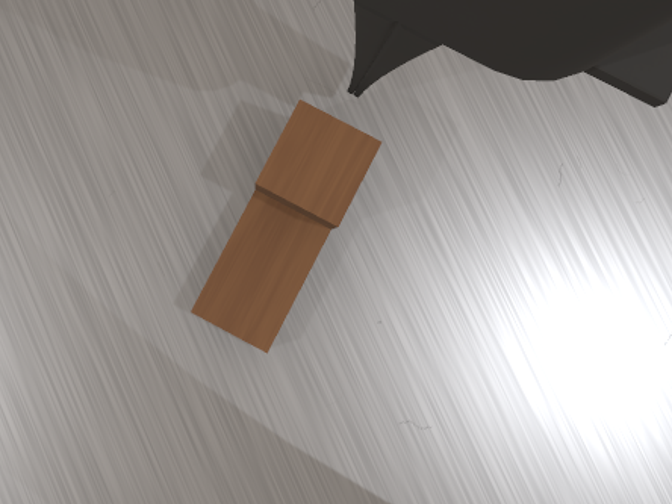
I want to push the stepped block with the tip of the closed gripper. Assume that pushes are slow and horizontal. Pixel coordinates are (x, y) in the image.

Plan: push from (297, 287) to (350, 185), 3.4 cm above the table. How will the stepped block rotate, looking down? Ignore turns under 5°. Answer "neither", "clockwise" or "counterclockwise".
counterclockwise
